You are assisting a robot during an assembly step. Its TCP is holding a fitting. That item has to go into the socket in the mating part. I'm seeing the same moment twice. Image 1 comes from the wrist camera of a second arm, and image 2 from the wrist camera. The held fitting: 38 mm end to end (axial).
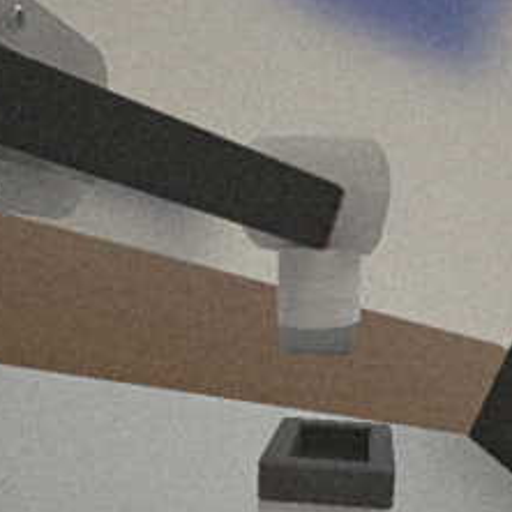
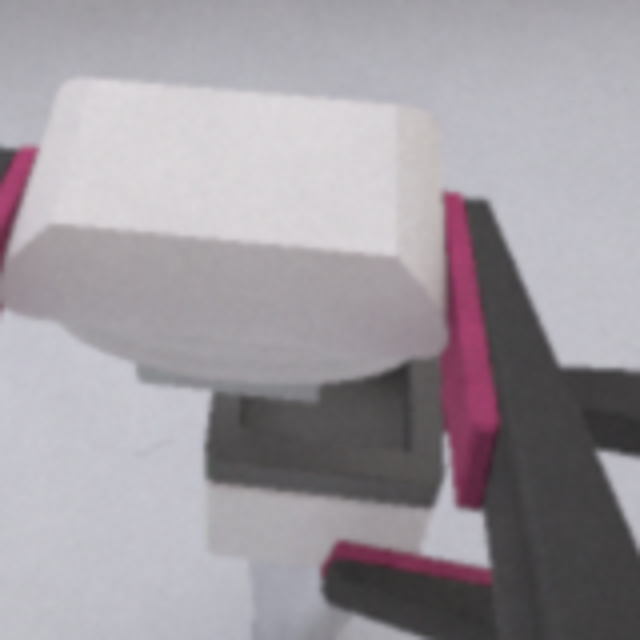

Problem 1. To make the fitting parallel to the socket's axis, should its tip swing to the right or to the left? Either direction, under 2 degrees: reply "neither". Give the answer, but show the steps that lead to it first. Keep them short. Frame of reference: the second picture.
Tip at (233, 343)
30 mm back along its center line: (233, 207)
If it were straight, that would be at (237, 201)
The difference has a component of 3.9 px to the left
At about 8.83 px/mm, that's 3.9 / 8.83 = 0.4 mm
Its back end leans asin(0.4 / 30) = 1° that way, so its tip points to the right
Answer: neither
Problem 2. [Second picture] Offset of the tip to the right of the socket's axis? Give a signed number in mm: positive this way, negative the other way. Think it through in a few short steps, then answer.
Tip at (233, 343), socket at (327, 387)
Gap along the axis ≈ 16.6 mm
Pushed straight in, it lands at (231, 405)
Its miss has a component of 94.3 px to the left
Scale that way ≈ 7.02 px/mm
Offset = 94.3 / 7.02 = 13.4 mm
Answer: -13.4
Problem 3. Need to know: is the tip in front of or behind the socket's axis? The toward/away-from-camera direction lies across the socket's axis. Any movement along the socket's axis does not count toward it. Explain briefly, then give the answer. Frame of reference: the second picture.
The second picture: tip at (233, 343), socket at (327, 387)
The first picture: tip at (319, 347), socket at (332, 440)
Let g be the gap along the axis, d the offset away from the second picture's camera, and s the offset to the right in the second picture
s ≈ -13.4 mm
In the second picture it looks 3.0 mm out along the axis: 0.48 g + 0.87 d + 0.07 s = 3.0
In the first picture it looks 19.8 mm out along the axis: 0.96 g - 0.02 d - 0.29 s = 19.8
Solving: g = 16.5 mm, d = -4.6 mm
Answer: In front
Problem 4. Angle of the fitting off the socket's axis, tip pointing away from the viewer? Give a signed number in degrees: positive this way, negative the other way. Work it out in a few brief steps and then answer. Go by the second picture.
If it were straight, the fitting would be seen about 30° from end-on
It's seen about 29° from end-on
Its back end leans 30 - 29 = 1° toward the viewer, so its tip points away from the viewer
Answer: 1
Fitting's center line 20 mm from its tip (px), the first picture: (321, 251)
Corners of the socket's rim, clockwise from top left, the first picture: (301, 423), (369, 427), (369, 461), (287, 455)
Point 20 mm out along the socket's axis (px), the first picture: (337, 340)
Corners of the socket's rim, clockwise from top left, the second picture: (252, 331), (408, 348), (410, 448), (241, 428)
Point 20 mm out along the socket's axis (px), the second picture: (338, 309)
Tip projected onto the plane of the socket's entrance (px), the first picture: (315, 421)
